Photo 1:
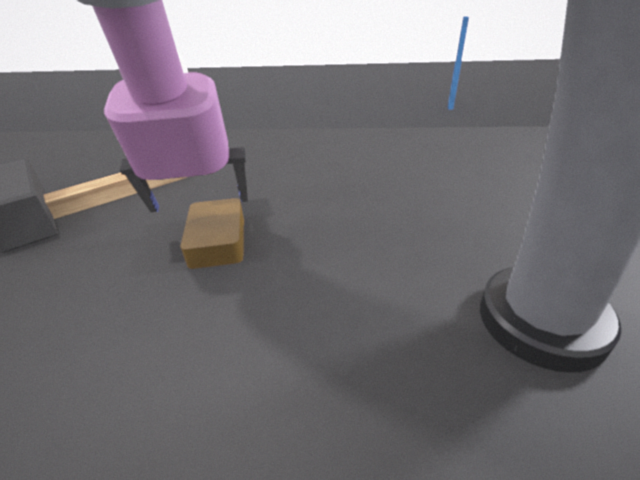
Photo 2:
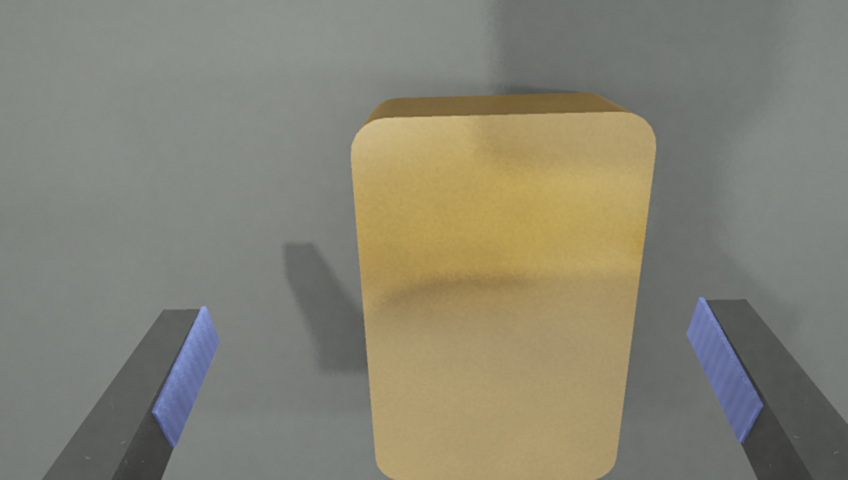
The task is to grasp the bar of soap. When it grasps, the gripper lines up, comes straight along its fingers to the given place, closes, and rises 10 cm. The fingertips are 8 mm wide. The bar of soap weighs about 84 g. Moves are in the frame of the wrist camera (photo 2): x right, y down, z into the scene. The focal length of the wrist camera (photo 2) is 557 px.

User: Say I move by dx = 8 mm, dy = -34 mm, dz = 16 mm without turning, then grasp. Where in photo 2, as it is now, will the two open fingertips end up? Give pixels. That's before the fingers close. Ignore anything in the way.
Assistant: [283, 143] and [691, 130]

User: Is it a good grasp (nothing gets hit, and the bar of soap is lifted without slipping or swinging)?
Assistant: Yes.
